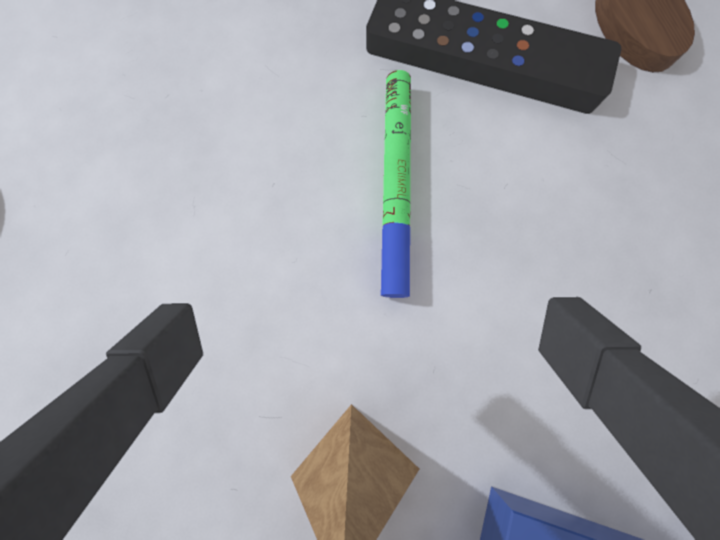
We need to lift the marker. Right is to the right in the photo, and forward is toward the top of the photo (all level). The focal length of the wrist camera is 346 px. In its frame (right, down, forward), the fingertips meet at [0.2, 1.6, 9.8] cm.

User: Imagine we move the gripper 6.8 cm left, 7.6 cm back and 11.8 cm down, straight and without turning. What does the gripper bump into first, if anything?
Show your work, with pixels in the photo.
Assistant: Path of the gripper's tip: [368, 327] to [250, 472]
Height above the table: 10.0 cm to -1.8 cm
After 9.5 cm, a finger hits the pyramid at [391, 514].
Answer: The pyramid

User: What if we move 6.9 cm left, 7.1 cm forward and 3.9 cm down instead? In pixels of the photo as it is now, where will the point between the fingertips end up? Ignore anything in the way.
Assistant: [211, 169]

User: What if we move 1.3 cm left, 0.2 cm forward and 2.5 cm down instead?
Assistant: [331, 326]

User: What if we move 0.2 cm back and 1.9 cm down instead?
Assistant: [368, 337]
